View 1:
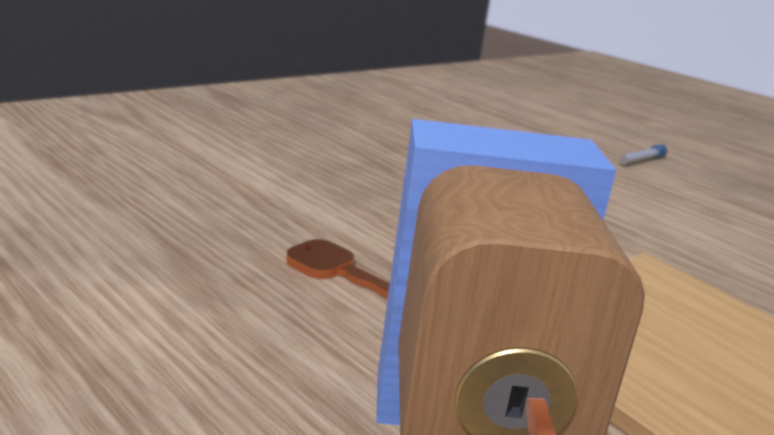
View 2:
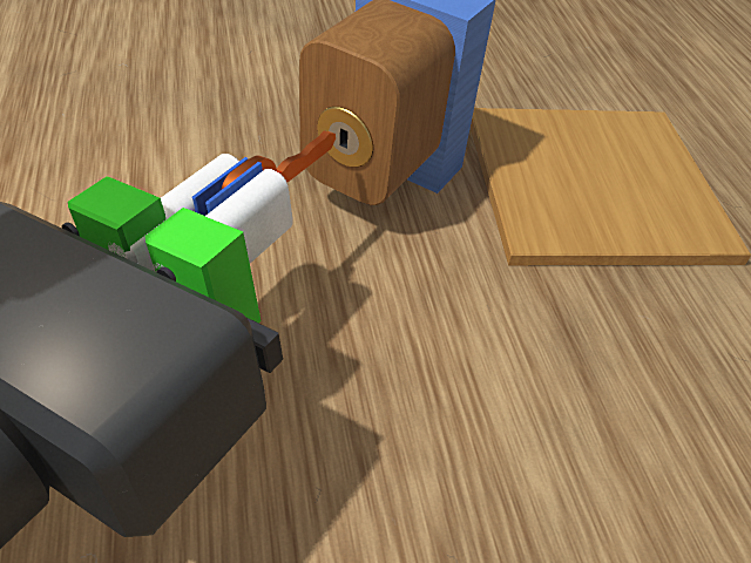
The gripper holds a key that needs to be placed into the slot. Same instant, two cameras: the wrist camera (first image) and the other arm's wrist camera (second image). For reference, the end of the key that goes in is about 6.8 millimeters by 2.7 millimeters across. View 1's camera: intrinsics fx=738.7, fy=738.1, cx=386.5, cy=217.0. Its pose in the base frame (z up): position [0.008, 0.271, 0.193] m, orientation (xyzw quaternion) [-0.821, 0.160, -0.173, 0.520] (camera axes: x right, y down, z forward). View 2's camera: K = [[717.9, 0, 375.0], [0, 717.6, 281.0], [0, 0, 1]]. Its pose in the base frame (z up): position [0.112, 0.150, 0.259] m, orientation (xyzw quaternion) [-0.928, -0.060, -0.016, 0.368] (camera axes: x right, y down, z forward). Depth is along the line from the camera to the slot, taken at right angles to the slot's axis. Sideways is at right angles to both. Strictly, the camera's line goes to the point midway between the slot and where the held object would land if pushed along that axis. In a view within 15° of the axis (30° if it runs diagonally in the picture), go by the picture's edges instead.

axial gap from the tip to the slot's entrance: 8.1 mm
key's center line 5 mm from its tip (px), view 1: (539, 420)
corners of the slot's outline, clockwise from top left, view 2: (340, 127), (348, 131), (347, 148), (339, 145)
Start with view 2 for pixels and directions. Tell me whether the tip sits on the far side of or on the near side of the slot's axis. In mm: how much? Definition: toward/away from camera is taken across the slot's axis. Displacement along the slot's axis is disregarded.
near side, 5.3 mm
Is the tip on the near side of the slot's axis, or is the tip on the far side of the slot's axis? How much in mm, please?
near side, 5.3 mm
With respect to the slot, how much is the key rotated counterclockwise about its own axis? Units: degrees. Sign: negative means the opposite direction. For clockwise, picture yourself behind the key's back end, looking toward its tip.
7
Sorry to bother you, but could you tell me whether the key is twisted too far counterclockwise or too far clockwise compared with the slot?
Counterclockwise
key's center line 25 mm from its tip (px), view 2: (287, 169)
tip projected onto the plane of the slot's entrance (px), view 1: (526, 375)
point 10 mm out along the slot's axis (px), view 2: (327, 152)
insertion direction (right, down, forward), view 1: [0.00, -0.40, 0.92]
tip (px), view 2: (332, 135)
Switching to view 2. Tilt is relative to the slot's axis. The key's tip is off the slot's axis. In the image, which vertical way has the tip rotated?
Down
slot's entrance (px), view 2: (343, 138)
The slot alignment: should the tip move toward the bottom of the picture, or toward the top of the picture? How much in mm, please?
down, 3.3 mm
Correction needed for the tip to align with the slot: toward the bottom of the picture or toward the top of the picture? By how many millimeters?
down, 3.3 mm
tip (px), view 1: (533, 402)
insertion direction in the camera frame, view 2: [0.53, -0.59, 0.60]
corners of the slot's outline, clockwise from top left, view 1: (511, 385), (529, 387), (521, 418), (504, 416)
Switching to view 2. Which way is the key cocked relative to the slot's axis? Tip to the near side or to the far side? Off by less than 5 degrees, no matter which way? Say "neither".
neither
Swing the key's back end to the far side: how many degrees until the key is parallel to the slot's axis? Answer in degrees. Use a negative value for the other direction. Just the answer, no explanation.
1
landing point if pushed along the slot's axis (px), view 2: (345, 124)
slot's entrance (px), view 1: (516, 402)
